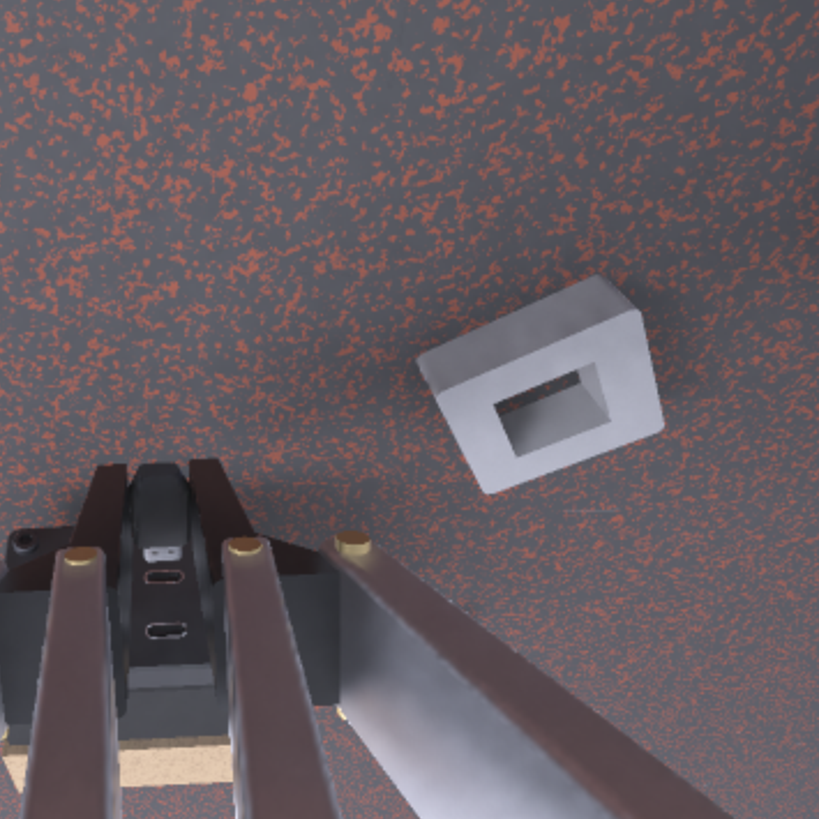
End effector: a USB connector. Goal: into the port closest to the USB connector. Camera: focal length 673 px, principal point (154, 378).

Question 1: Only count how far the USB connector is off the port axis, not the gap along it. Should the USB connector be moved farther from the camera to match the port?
Yes

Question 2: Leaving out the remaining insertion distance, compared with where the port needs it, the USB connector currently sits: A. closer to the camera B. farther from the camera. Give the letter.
A

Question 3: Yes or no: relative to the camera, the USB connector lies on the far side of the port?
No
